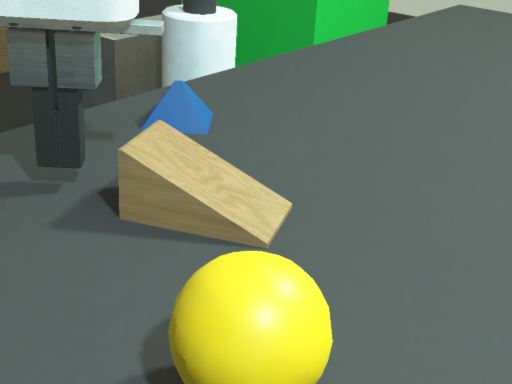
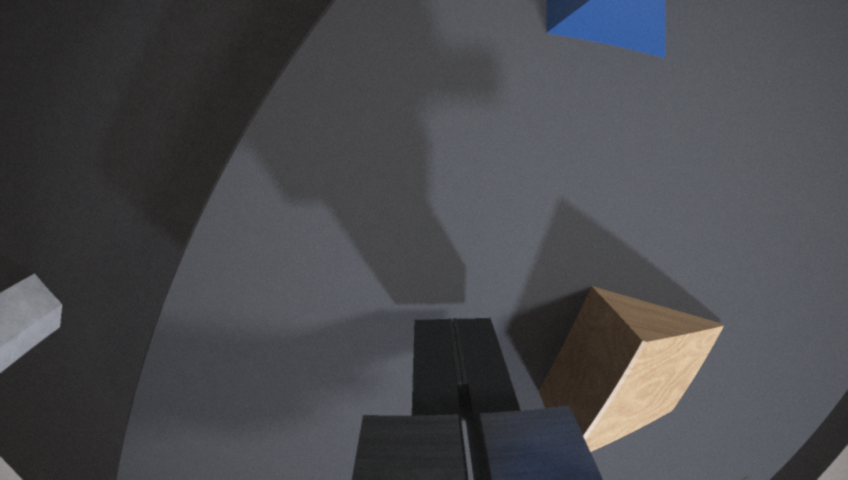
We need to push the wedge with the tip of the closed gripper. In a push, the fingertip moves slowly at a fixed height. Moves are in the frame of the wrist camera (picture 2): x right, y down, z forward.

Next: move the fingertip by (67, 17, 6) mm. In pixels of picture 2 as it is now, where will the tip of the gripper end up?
(610, 364)

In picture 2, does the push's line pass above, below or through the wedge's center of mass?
Through it

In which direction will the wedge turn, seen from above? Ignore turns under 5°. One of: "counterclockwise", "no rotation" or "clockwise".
no rotation

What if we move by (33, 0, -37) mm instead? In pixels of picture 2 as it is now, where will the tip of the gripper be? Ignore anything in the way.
(579, 363)
